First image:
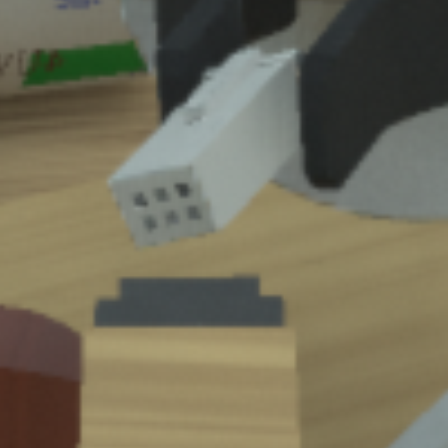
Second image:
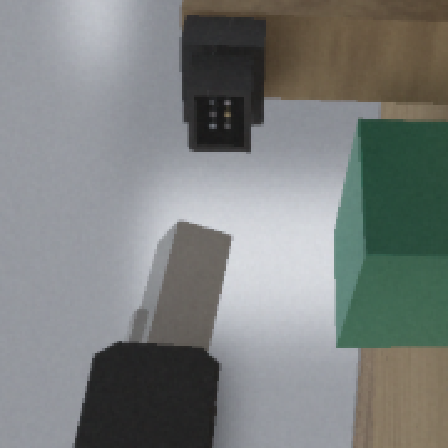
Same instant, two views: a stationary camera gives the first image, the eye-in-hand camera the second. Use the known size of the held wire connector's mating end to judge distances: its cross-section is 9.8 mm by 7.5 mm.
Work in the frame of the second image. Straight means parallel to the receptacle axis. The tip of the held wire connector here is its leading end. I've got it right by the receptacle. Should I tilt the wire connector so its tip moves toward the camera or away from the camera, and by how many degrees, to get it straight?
Tip away from the camera, 25.5°

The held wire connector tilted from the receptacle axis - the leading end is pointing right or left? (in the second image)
Right

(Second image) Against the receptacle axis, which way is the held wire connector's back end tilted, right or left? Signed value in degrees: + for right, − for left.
-6.6

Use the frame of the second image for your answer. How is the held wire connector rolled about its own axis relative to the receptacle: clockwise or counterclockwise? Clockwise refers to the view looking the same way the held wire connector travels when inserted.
Clockwise

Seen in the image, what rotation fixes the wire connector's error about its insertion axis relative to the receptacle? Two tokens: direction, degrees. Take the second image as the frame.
anticlockwise 23.1

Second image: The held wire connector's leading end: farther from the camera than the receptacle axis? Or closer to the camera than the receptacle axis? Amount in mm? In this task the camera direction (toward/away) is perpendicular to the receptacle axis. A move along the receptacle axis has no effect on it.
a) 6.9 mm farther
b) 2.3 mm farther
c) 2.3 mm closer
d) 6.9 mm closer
c

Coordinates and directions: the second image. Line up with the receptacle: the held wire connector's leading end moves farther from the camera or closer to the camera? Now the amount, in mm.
2.3 mm farther

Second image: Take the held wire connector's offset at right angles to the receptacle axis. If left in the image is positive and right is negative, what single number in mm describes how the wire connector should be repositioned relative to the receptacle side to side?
-1.7 mm

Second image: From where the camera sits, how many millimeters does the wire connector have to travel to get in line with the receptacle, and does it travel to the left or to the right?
1.7 mm, to the right

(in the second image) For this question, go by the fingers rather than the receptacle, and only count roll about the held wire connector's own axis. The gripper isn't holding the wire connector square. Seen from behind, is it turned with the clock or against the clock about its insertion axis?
It's turned with the clock.

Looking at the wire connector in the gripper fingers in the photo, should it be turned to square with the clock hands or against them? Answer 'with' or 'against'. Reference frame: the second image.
against
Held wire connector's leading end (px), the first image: [163, 207]
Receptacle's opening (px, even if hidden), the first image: [189, 331]
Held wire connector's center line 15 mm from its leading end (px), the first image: [227, 138]
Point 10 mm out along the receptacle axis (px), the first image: [189, 294]
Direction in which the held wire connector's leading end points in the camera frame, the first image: [-0.32, 0.38, -0.87]
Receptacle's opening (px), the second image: [219, 121]
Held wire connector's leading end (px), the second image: [195, 237]
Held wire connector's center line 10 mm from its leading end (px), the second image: [177, 309]
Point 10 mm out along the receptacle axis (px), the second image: [215, 158]
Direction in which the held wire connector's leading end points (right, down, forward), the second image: [0.11, -0.86, 0.50]
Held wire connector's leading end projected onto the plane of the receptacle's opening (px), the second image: [210, 109]
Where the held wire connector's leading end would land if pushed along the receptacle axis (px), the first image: [162, 316]
